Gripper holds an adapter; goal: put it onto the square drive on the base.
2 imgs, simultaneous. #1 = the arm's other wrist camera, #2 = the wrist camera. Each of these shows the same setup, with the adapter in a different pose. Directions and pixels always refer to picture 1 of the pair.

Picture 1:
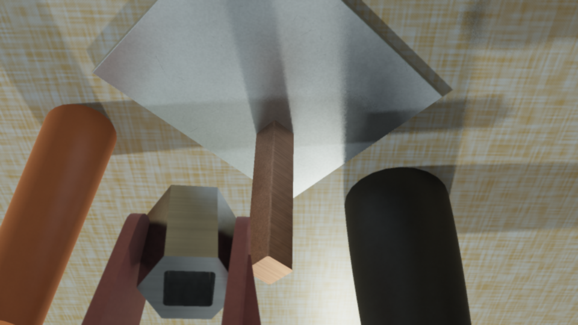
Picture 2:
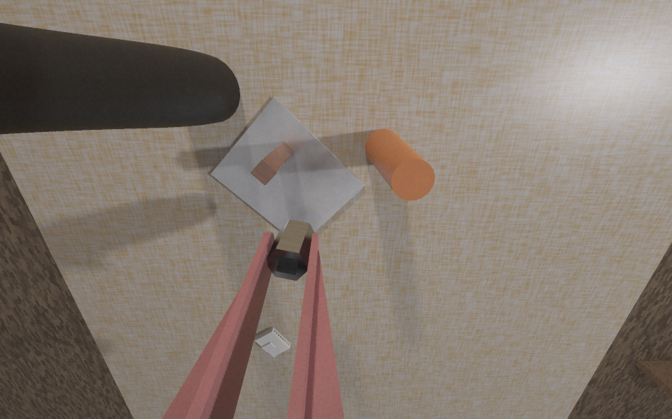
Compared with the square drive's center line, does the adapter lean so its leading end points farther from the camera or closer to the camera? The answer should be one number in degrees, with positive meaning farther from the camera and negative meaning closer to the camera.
+10

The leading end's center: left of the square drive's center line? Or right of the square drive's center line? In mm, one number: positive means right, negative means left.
-20

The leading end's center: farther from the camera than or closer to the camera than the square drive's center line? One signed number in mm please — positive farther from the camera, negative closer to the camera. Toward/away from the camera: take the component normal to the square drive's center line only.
-28
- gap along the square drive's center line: 7 mm

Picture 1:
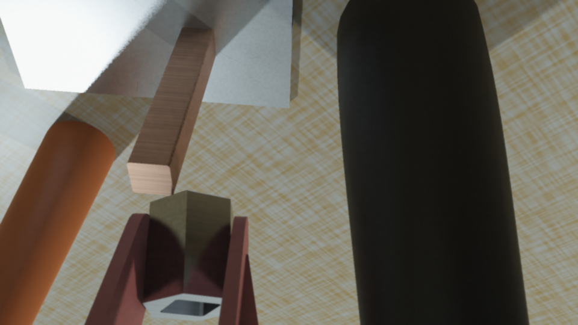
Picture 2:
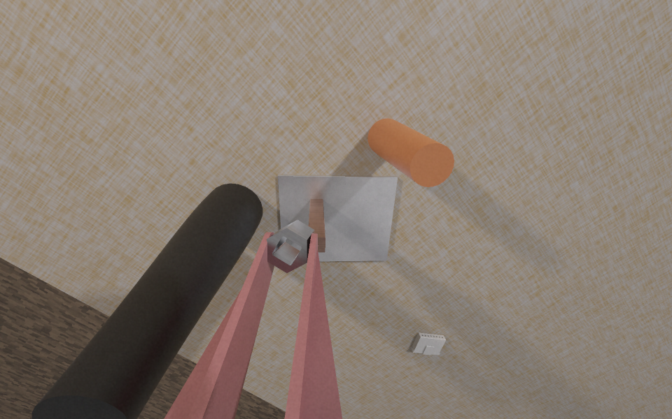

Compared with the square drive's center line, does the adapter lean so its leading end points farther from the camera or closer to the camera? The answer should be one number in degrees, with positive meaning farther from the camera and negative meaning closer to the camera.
-13

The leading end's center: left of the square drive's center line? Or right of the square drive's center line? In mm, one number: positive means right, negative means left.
+11

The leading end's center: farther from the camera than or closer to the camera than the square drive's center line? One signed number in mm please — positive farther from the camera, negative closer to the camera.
+2
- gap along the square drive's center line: 3 mm
